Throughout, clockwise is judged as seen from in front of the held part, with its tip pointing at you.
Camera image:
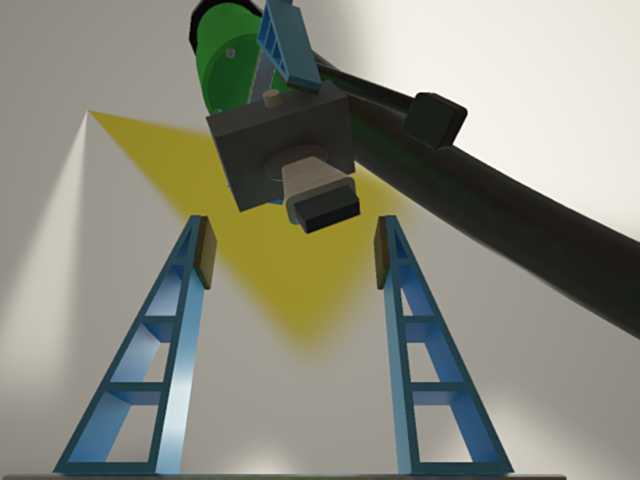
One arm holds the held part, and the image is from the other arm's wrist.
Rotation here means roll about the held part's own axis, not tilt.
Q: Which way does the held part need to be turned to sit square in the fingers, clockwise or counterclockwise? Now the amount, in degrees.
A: 28 deg clockwise
